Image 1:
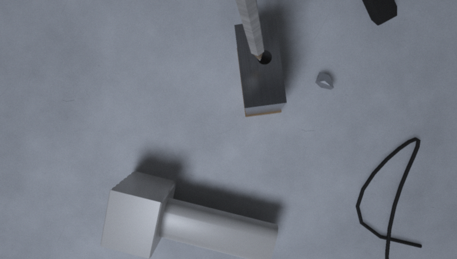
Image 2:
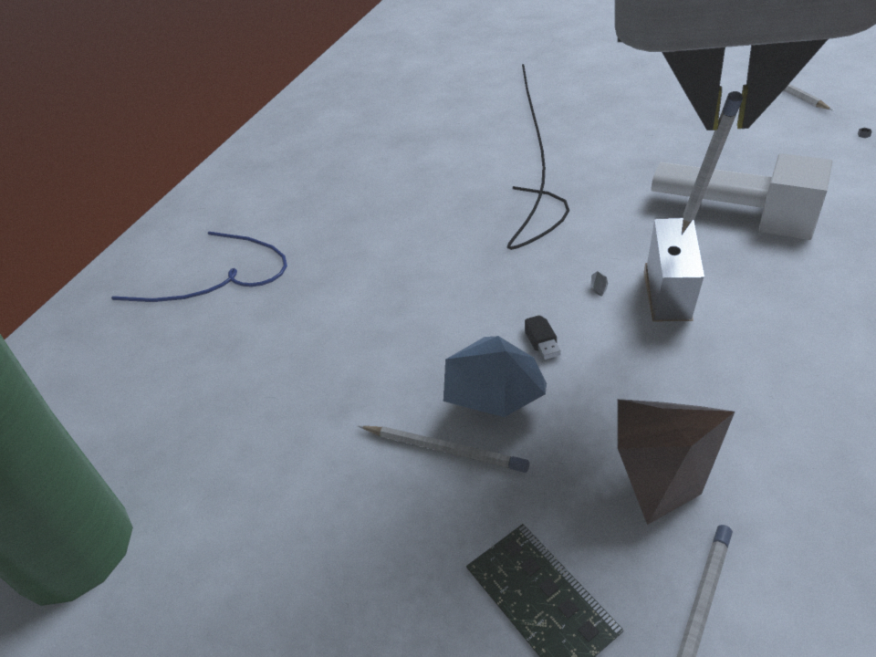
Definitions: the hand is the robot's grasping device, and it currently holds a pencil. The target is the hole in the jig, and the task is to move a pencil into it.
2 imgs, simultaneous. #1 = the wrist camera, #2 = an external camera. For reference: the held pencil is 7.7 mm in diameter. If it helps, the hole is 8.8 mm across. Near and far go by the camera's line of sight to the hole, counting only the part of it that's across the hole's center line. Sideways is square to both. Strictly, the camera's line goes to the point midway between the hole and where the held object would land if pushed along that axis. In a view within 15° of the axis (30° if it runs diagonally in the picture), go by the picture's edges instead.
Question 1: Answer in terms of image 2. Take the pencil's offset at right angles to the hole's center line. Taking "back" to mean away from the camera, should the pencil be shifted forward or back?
forward
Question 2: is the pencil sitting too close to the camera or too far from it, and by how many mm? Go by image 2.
too far from the camera, 4.9 mm
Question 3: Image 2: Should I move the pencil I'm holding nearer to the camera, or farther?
I should move it nearer.
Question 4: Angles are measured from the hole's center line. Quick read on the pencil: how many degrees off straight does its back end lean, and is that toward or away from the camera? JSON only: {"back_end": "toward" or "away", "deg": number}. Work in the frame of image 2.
{"back_end": "toward", "deg": 2}
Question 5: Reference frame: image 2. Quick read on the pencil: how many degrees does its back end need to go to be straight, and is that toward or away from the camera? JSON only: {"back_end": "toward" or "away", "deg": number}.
{"back_end": "away", "deg": 2}
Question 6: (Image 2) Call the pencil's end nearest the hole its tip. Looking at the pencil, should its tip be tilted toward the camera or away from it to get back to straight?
toward
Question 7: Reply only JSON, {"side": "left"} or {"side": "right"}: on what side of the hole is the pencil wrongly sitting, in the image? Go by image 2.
{"side": "right"}
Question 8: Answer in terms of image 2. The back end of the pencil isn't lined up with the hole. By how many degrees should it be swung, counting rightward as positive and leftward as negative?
-6°
